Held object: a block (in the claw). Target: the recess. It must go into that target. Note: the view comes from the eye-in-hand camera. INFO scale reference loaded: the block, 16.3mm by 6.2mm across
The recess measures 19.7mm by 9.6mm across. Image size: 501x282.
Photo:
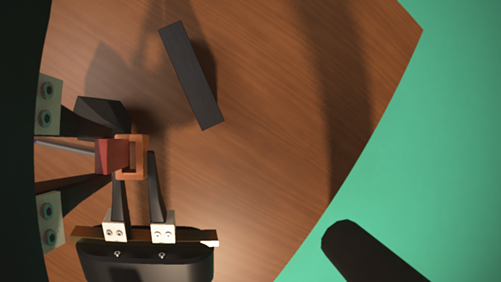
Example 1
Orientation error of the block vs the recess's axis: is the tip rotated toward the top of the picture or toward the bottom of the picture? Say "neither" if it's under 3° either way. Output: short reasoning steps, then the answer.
Tip at (124,152)
30 mm back along its center line: (110,154)
If it were straight, that would be at (110,154)
The difference has a component of 0.0 px toward the bottom of the picture
At about 1.98 px/mm, that's 0.0 / 1.98 = 0.0 mm
Its rear end leans asin(0.0 / 30) = 0° that way
=> neither
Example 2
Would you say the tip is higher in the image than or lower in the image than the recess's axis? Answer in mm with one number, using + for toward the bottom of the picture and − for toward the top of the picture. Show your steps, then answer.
Tip at (124,152), recess at (128,157)
Gap along the axis ≈ 2.0 mm
Pushed straight in, it lands at (124,152)
Its miss has a component of 5.0 px toward the top of the picture
Scale that way ≈ 1.61 px/mm
Offset = 5.0 / 1.61 = 3.1 mm
=> -3.1
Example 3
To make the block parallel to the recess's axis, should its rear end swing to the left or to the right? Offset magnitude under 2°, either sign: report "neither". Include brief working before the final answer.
Tip at (124,152)
30 mm back along its center line: (110,154)
If it were straight, that would be at (110,154)
The difference has a component of 0.0 px to the right
At about 1.81 px/mm, that's 0.0 / 1.81 = 0.0 mm
Its rear end leans asin(0.0 / 30) = 0° that way
=> neither
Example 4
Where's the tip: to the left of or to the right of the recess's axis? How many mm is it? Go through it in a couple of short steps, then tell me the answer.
Tip at (124,152), recess at (128,157)
Gap along the axis ≈ 2.0 mm
Pushed straight in, it lands at (124,152)
Its miss has a component of 3.5 px to the left
Scale that way ≈ 1.51 px/mm
Offset = 3.5 / 1.51 = 2.3 mm
=> 2.3 mm left
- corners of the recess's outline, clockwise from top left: (121,141), (135,141), (136,173), (121,172)
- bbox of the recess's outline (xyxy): [121, 141, 136, 173]
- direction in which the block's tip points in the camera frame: [-0.22, 0.00, 0.97]
